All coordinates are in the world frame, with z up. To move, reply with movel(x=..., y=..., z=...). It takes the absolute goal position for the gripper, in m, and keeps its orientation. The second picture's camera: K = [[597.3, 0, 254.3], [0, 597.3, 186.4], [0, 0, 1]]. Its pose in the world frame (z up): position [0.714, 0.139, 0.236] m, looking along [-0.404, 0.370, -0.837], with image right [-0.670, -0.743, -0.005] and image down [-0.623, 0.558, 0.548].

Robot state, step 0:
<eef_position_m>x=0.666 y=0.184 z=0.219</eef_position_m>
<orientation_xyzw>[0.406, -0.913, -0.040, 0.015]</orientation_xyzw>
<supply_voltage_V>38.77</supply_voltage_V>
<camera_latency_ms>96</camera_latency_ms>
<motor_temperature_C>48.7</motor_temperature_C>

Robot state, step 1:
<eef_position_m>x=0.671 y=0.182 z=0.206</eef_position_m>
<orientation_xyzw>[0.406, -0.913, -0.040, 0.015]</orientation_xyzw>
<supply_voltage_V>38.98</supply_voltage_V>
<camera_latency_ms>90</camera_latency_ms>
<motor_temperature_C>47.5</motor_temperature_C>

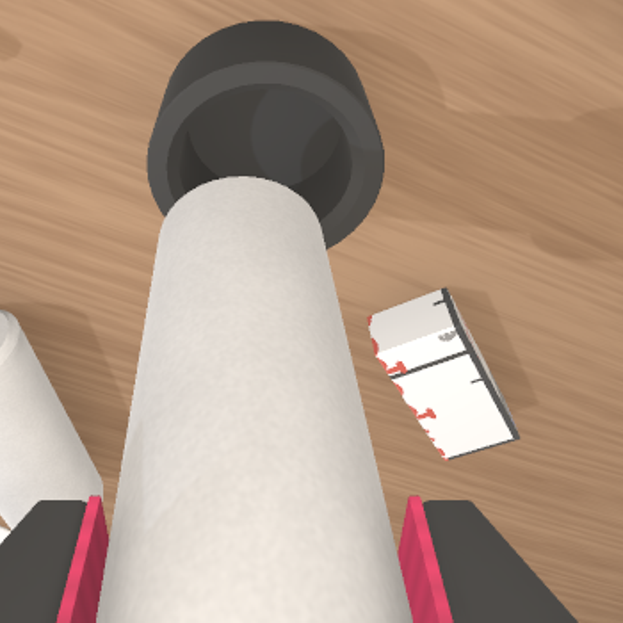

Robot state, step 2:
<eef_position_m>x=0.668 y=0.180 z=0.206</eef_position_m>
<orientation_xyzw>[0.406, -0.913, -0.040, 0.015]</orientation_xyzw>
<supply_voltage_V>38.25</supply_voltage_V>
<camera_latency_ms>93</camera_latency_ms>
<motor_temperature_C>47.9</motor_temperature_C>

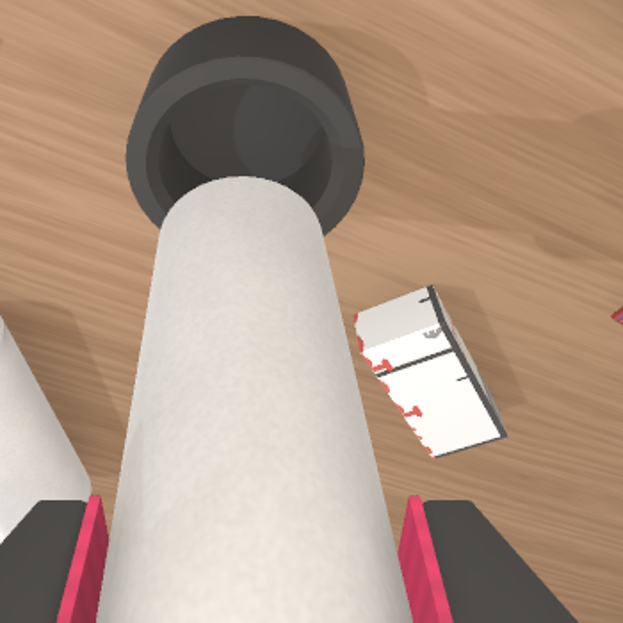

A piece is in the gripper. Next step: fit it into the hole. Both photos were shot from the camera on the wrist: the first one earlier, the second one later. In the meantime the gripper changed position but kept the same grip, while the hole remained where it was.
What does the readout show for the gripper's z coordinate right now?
0.206
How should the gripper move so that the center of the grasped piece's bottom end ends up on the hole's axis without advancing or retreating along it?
movel(x=0.673, y=0.175, z=0.206)
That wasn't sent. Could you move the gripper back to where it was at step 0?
movel(x=0.666, y=0.184, z=0.219)
